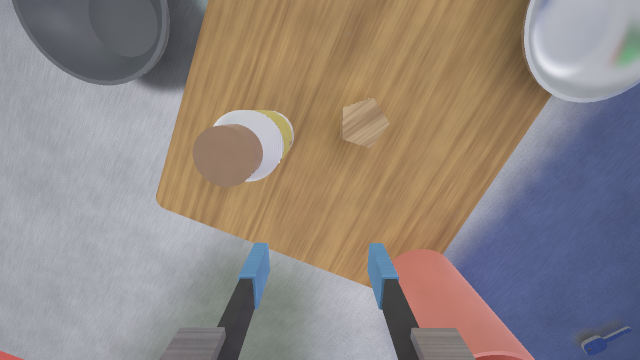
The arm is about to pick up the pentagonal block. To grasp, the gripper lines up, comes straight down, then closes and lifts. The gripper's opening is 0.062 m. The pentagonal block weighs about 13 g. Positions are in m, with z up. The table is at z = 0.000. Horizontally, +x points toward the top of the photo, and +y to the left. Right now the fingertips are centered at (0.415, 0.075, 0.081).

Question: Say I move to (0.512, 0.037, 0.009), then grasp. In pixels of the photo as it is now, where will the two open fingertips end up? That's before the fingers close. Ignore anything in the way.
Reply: (327, 98) and (404, 99)

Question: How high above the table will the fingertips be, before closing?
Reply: 0.009 m

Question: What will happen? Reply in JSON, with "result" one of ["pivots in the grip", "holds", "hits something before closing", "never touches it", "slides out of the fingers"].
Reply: {"result": "holds"}

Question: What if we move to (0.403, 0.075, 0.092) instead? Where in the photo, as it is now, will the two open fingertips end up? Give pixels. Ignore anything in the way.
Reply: (268, 285) and (372, 285)

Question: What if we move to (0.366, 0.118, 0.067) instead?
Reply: (220, 303) and (303, 303)

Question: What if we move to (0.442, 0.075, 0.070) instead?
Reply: (270, 209) and (367, 210)

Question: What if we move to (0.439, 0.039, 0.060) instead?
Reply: (326, 208) and (416, 209)

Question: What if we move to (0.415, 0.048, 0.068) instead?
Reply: (313, 245) and (403, 245)

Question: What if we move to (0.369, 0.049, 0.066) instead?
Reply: (313, 297) and (396, 298)

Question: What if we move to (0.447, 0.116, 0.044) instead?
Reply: (222, 190) and (305, 190)

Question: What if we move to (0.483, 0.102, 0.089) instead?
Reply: (206, 151) and (326, 152)
